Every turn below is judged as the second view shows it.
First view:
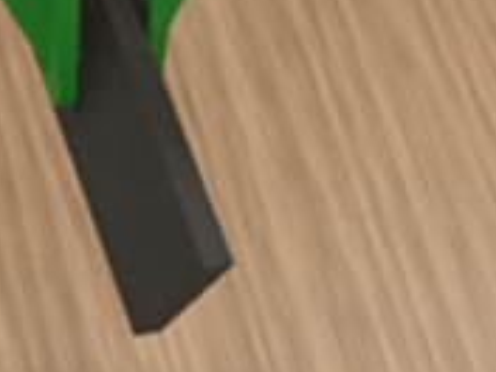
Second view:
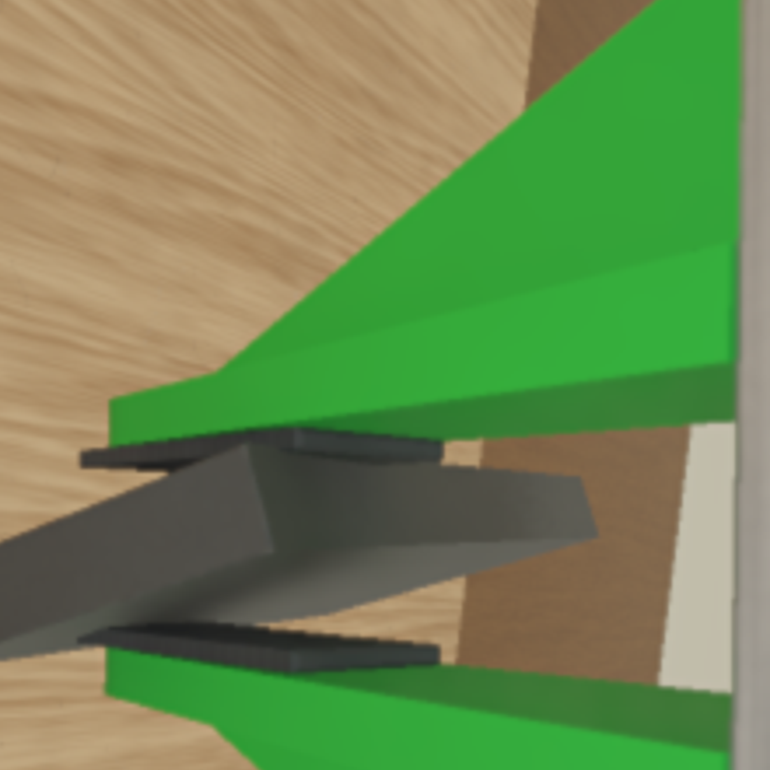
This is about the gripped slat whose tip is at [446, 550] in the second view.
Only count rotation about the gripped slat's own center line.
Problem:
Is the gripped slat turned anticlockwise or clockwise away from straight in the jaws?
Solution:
anticlockwise
